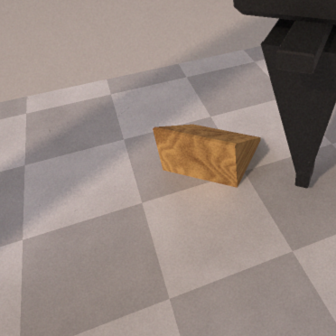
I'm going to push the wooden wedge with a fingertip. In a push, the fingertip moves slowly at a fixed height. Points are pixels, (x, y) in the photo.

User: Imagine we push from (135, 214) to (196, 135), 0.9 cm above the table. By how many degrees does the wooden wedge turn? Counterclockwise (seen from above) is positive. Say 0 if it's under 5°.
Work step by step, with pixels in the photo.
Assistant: In the photo, it goes mostly up.
The center of mass is at (208, 147).
The push's line passes left of the center of mass.
Pushing up, left of the center of mass, turns it clockwise.
Answer: -60
